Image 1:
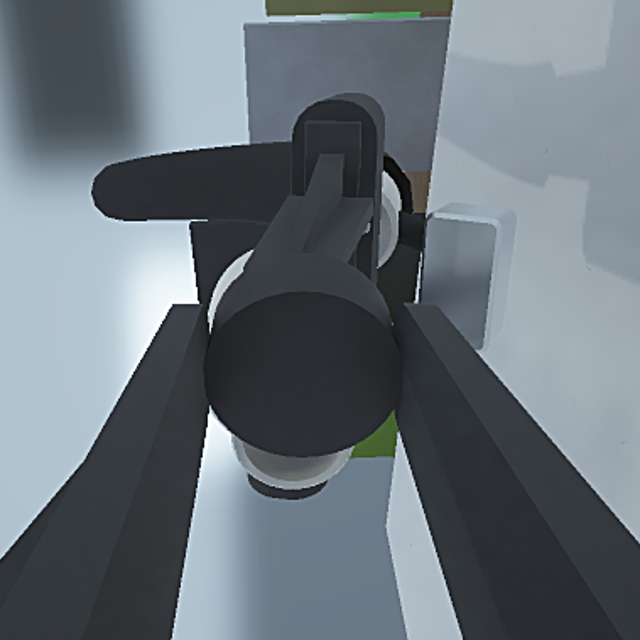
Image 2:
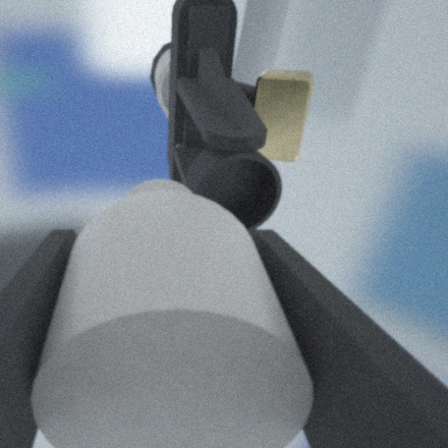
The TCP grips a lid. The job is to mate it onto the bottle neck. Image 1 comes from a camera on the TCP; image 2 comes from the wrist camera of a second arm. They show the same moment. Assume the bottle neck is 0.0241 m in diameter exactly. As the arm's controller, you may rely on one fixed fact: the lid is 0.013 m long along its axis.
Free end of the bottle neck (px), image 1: (293, 437)
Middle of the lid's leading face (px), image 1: (301, 334)
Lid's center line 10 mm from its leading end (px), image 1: (302, 367)
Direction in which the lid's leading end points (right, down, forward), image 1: [0.02, -0.49, 0.87]
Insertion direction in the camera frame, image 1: [0.00, -0.35, 0.94]
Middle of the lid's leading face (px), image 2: (239, 197)
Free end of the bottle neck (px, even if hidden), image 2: (159, 215)
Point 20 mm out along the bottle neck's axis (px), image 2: (157, 187)
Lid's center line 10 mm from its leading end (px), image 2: (229, 185)
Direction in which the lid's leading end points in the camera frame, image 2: [0.15, 0.50, -0.85]
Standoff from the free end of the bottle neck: 10.4 mm
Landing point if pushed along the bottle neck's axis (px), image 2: (246, 212)
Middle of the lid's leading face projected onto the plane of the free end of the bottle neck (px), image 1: (299, 312)
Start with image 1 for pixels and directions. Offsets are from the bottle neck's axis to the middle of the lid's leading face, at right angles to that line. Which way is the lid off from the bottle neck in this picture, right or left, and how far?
Right, 2.7 mm
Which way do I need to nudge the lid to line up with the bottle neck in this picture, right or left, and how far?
Left, 2.7 mm
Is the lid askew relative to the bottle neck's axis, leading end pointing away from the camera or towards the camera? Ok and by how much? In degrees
Towards, 8 degrees
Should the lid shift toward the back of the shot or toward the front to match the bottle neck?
Toward the back
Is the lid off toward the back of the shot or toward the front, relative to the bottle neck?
Toward the front
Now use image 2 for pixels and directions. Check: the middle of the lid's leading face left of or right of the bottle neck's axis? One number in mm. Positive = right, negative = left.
25.0
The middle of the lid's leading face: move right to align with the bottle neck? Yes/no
No
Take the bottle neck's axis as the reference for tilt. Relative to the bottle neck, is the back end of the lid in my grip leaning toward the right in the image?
No
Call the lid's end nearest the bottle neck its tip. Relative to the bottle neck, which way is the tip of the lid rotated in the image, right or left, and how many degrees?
Right, 8 degrees
